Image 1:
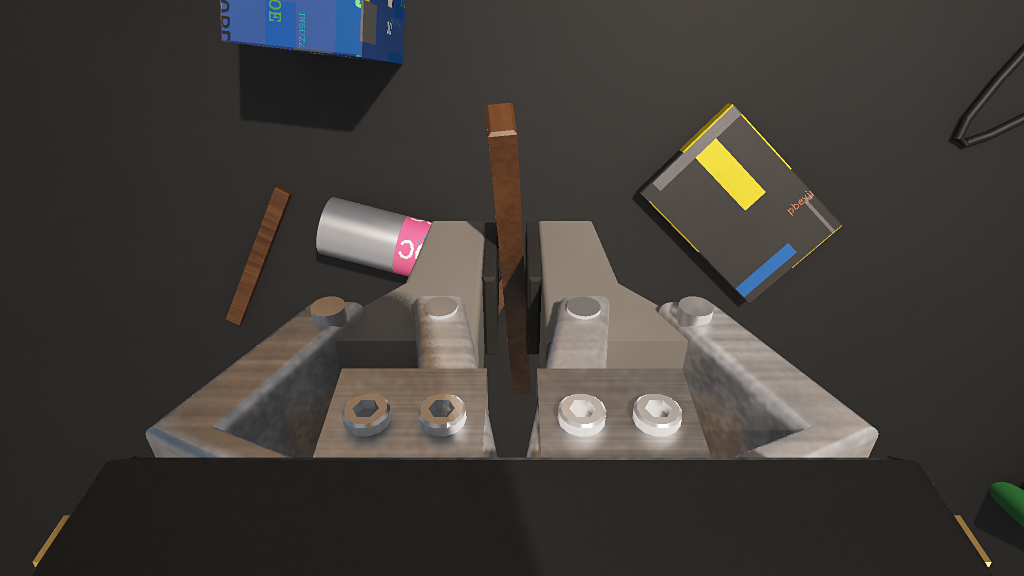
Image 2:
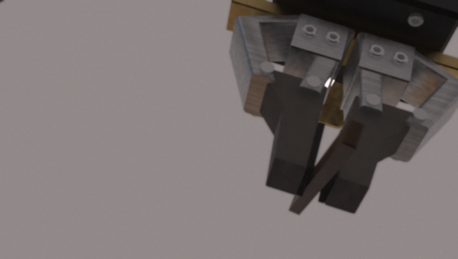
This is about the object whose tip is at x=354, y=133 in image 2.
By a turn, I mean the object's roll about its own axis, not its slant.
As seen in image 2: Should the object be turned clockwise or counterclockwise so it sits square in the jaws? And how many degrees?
counterclockwise, 5°
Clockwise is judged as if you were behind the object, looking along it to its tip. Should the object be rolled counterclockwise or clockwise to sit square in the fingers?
clockwise
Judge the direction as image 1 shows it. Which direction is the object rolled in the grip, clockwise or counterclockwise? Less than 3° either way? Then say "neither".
counterclockwise
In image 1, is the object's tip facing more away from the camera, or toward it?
away
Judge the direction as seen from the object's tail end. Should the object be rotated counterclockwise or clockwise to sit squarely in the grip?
clockwise
